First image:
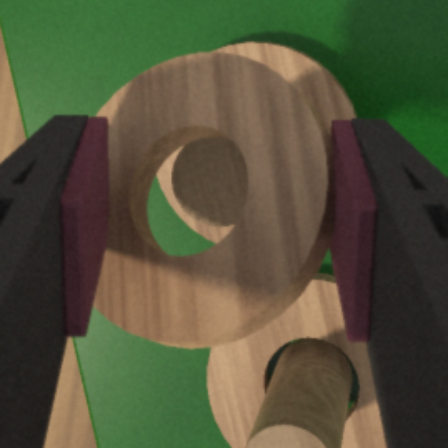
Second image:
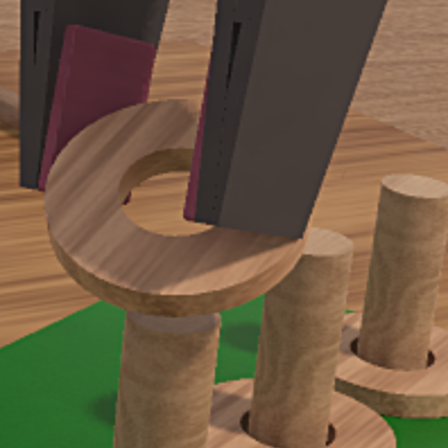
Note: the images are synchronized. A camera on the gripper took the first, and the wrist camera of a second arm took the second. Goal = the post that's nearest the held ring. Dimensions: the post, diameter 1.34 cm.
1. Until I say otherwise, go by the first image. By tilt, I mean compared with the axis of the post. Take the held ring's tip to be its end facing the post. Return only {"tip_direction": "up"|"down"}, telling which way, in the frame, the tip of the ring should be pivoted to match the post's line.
{"tip_direction": "up"}

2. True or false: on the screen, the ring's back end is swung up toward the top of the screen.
True

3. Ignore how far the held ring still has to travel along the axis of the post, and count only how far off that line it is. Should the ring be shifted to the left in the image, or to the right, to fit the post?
It should be shifted to the left.

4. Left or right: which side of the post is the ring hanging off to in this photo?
right

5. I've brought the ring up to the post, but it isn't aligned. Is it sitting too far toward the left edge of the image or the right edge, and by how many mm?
The right edge, 1.0 mm

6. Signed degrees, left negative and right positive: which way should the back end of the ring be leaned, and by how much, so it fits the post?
+15.2°

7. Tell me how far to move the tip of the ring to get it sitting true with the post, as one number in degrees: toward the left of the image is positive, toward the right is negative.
15.2°

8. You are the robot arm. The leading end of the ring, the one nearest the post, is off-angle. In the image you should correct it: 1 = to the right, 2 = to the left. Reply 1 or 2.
2
